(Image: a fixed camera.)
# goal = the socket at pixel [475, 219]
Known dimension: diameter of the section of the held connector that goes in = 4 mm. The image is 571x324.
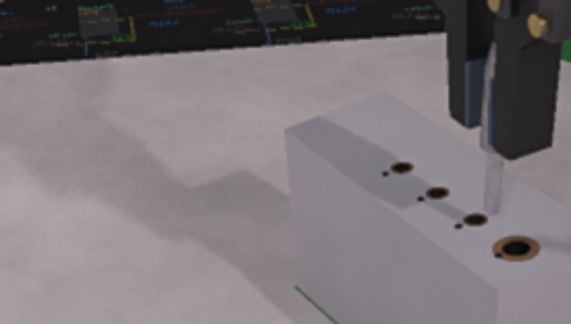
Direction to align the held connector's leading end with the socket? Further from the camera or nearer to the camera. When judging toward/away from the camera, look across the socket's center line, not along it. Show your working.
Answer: Tip at (491, 212), socket at (475, 219)
Gap along the axis ≈ 5.9 mm
Pushed straight in, it lands at (491, 232)
Its miss has a component of 13.3 px nearer to the camera
Scale that way ≈ 2.27 px/mm
Offset = 13.3 / 2.27 = 5.9 mm
Answer: further
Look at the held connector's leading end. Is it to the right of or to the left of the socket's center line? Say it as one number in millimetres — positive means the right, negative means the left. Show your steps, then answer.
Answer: Tip at (491, 212), socket at (475, 219)
Gap along the axis ≈ 5.9 mm
Pushed straight in, it lands at (491, 232)
Its miss has a component of 15.9 px to the right
Scale that way ≈ 4.25 px/mm
Offset = 15.9 / 4.25 = 3.7 mm
Answer: 3.7
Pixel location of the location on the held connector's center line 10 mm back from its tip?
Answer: (494, 175)
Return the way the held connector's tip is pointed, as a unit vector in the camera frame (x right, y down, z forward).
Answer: [0.12, 0.76, 0.64]
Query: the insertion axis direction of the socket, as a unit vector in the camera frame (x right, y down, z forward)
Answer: [0.17, 0.75, 0.64]
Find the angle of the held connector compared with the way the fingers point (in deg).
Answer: 3°
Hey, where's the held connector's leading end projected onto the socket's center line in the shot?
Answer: (475, 199)
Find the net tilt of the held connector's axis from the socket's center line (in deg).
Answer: 3°
